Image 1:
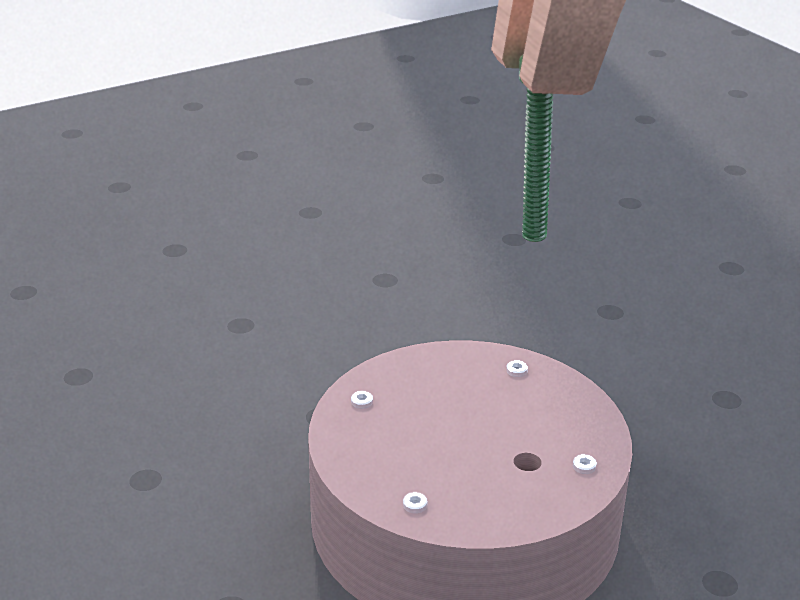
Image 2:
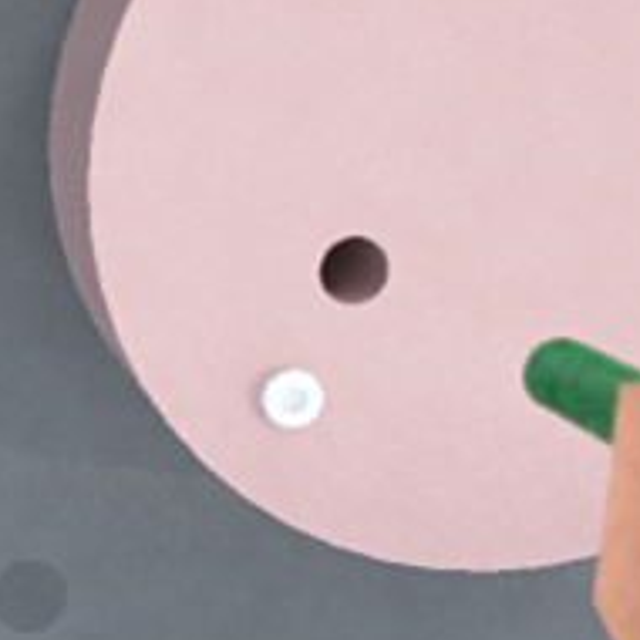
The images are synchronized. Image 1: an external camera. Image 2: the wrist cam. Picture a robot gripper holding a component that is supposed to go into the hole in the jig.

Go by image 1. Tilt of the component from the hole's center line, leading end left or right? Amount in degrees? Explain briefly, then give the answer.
Leading end at (534, 235)
20 mm back along its center line: (538, 122)
If it were straight, that would be at (544, 118)
The difference has a component of 5.0 px left
At about 6.82 px/mm, that's 5.0 / 6.82 = 0.7 mm
Its tail end leans asin(0.7 / 20) = 2° that way, so its leading end points right
Final answer: Right, 2°
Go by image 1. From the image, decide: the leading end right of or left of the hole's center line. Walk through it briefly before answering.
Leading end at (534, 235), hole at (527, 461)
Gap along the axis ≈ 49.3 mm
Pushed straight in, it lands at (514, 474)
Its miss has a component of 11.9 px left
Scale that way ≈ 5.61 px/mm
Offset = 11.9 / 5.61 = 2.1 mm
Final answer: Left
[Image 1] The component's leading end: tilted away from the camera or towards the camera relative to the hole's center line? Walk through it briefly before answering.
If it were straight, the component would be seen about 60° from end-on
It's seen about 57° from end-on
Its tail end leans 60 - 57 = 3° towards the camera, so its leading end points away from the camera
Final answer: Away
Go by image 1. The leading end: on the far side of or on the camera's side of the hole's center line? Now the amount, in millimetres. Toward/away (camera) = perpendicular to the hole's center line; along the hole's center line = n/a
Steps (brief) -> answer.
Image 1: leading end at (534, 235), hole at (527, 461)
Image 2: leading end at (558, 373), hole at (354, 270)
Let g be the gap along the axis, d the offset away from image 1's camera, and s the offset to the right in image 1
s ≈ -2.1 mm
In image 1 it looks 35.0 mm out along the axis: 0.76 g + 0.65 d = 35.0
In image 2 it looks 11.4 mm out along the axis: 0.31 g + 0.94 d + 0.14 s = 11.4
Solving: g = 49.3 mm, d = -3.8 mm
Final answer: Camera's side, 3.8 mm
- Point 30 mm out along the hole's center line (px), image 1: (539, 324)
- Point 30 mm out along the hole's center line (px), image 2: (485, 360)
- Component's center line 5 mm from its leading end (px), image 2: (590, 389)
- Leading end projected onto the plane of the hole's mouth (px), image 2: (320, 221)
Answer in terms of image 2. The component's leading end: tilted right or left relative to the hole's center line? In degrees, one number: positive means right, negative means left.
2
